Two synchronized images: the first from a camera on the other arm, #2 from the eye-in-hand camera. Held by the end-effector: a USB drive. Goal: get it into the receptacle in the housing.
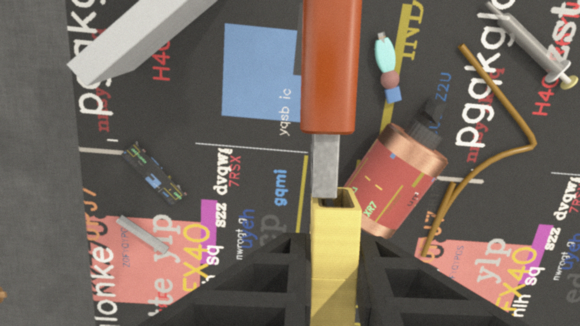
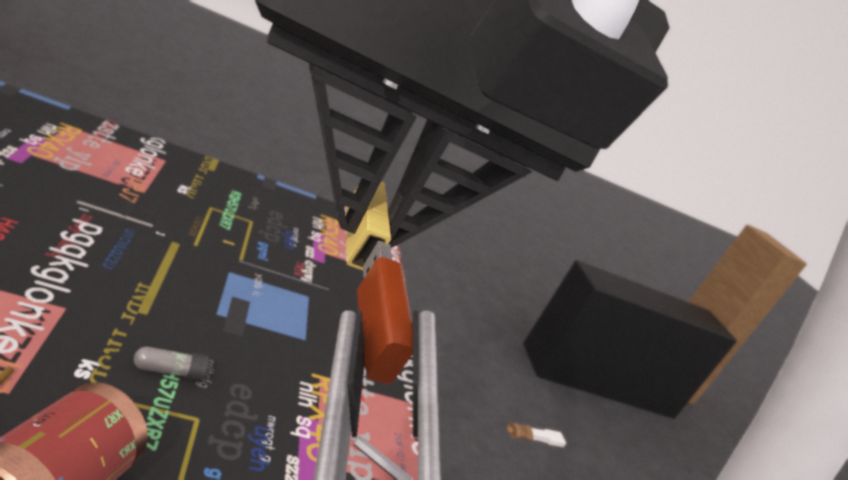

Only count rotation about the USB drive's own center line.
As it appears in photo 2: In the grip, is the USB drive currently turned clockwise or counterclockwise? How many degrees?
Clockwise, 29°
